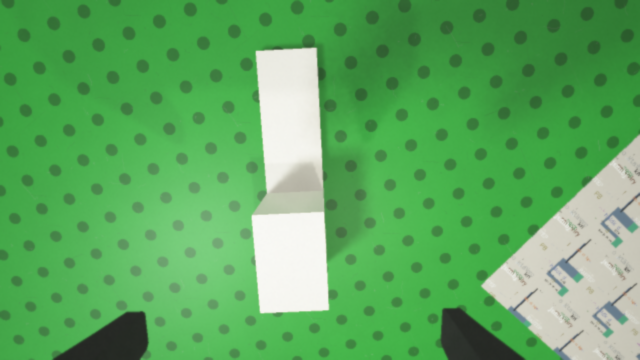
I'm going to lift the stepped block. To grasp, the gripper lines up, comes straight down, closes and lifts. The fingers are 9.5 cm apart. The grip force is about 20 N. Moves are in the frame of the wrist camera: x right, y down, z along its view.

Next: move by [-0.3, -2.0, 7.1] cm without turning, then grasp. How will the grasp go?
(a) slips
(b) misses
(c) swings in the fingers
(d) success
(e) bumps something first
b
